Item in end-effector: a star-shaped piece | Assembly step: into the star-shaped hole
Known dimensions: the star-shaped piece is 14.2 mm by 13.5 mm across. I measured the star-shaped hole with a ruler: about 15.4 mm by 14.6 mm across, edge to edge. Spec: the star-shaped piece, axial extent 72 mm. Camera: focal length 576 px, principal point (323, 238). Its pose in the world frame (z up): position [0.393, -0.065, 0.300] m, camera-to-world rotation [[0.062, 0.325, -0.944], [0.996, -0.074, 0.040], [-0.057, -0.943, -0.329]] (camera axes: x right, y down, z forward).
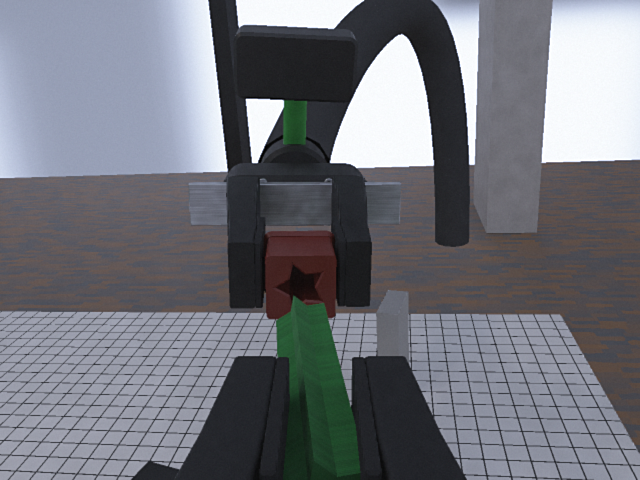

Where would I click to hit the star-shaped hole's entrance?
(300, 287)

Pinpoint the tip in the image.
(302, 318)

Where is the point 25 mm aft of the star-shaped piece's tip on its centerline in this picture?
(309, 360)

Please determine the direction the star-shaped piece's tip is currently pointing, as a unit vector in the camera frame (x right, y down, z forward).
[-0.09, -0.26, 0.96]

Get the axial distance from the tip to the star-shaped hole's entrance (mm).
23.4 mm

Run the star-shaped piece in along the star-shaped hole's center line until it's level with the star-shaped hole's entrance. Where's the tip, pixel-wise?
(301, 288)

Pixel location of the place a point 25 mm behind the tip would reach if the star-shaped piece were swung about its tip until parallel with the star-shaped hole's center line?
(305, 362)

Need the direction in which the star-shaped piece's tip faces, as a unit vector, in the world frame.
[-1.00, -0.04, -0.07]

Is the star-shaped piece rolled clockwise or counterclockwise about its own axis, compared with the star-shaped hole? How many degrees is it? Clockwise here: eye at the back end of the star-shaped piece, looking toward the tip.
Counterclockwise, 1.8 degrees

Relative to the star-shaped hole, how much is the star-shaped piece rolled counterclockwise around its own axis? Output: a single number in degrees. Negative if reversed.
1.8

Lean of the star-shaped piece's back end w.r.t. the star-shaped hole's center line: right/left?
Right

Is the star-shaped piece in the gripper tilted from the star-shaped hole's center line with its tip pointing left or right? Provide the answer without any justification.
Left

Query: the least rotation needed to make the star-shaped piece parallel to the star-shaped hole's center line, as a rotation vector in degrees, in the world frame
[0, 1, -2]

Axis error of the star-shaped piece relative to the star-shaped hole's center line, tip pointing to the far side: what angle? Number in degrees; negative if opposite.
0.7

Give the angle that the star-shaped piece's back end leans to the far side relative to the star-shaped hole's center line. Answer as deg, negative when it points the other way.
-0.7
